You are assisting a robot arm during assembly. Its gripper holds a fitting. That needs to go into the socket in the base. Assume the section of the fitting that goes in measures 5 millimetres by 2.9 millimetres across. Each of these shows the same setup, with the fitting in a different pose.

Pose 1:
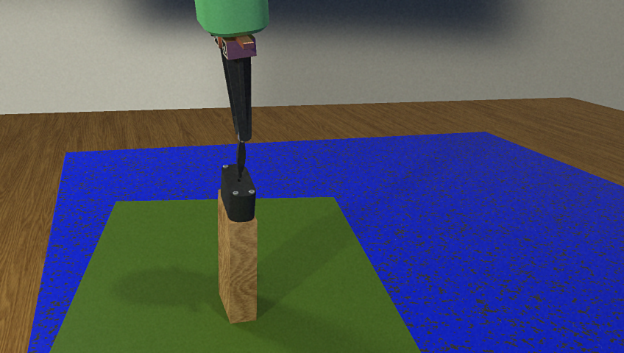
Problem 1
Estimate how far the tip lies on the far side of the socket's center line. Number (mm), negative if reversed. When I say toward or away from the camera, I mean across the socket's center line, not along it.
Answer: +4

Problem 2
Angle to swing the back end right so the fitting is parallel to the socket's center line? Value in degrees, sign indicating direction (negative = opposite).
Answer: 0

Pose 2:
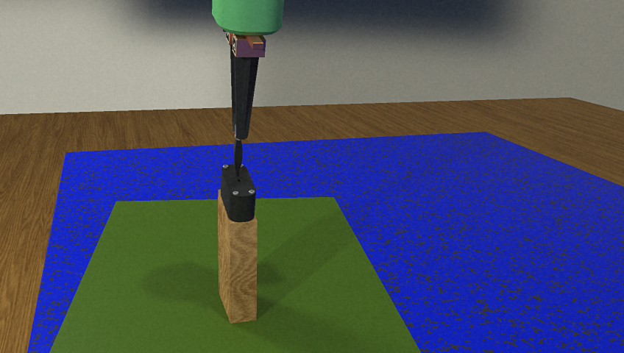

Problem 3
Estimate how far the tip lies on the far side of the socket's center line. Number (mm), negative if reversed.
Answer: +9

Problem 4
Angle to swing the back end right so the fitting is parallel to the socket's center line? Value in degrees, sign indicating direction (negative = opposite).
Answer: +1

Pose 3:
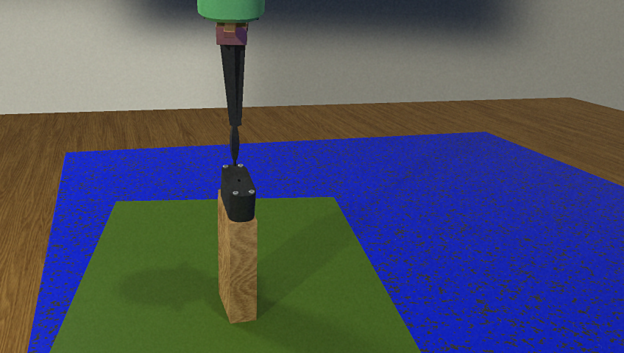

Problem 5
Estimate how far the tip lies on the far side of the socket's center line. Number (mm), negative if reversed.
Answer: +5

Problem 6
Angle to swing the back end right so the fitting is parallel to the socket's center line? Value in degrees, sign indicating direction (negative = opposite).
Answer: +3

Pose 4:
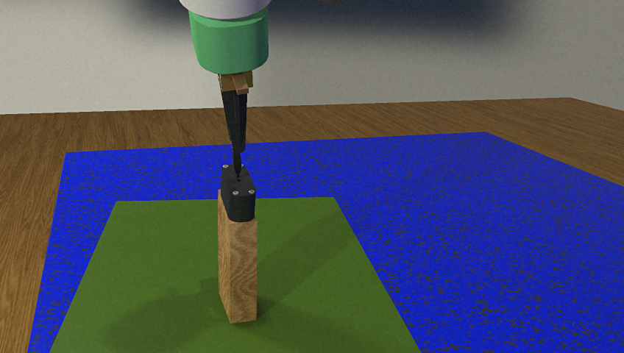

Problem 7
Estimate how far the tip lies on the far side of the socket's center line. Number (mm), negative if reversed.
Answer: +4

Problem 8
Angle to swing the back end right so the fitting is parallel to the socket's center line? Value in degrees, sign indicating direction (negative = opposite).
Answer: +5
